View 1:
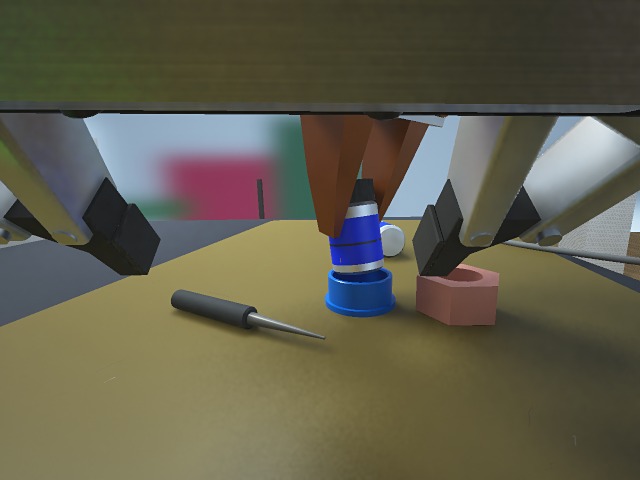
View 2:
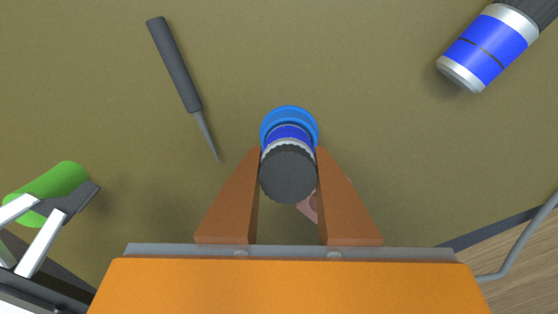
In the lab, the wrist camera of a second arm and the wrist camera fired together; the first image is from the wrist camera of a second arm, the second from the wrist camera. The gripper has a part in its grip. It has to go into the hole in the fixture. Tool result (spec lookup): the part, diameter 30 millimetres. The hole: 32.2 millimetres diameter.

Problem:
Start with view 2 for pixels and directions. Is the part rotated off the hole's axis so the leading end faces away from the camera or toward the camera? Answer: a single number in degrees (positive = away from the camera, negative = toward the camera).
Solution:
9
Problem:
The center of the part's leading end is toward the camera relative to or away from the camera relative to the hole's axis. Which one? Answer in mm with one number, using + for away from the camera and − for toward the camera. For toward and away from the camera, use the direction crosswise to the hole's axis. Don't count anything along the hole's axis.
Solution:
0
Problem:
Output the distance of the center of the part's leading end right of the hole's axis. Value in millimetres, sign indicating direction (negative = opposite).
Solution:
-1
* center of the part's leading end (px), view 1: [358, 269]
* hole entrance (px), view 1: [359, 273]
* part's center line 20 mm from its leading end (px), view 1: [354, 236]
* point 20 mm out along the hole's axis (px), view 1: [359, 239]
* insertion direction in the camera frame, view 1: [0.03, 0.98, 0.20]
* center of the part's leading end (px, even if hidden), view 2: [288, 145]
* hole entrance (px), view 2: [288, 144]
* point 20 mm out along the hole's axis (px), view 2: [288, 159]
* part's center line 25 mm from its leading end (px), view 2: [287, 159]
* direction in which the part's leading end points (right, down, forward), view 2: [0.03, -0.35, 0.93]
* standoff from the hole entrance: 2 mm
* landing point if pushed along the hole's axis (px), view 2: [288, 144]
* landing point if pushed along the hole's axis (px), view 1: [358, 273]
